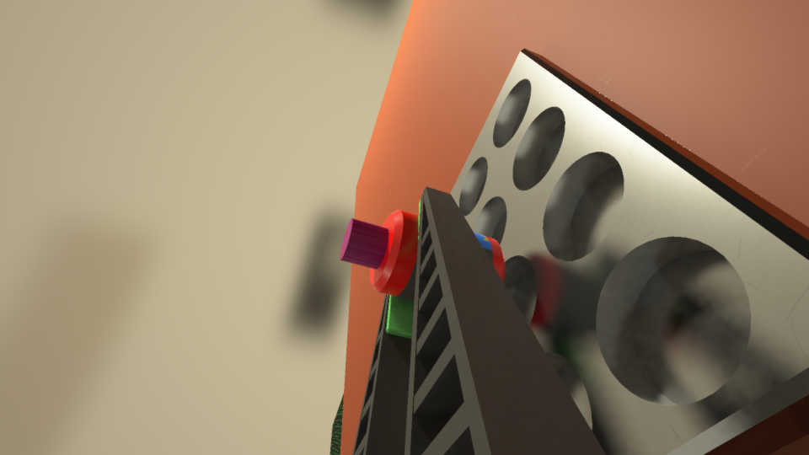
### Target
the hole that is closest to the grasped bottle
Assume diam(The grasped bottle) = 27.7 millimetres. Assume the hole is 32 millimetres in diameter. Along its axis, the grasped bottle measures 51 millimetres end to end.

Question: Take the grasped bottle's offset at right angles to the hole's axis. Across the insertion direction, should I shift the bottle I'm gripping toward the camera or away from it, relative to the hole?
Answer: I should shift it toward the camera.
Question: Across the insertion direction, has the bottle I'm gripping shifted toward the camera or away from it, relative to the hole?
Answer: It has shifted away from the camera.
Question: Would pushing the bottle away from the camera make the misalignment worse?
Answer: Yes
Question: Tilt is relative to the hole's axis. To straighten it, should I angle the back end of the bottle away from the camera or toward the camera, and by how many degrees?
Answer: Away from the camera, 4 degrees
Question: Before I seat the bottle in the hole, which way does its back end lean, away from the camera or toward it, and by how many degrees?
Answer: Toward the camera, by 4 degrees.
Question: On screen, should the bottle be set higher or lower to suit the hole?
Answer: lower
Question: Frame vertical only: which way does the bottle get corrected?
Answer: Toward the bottom
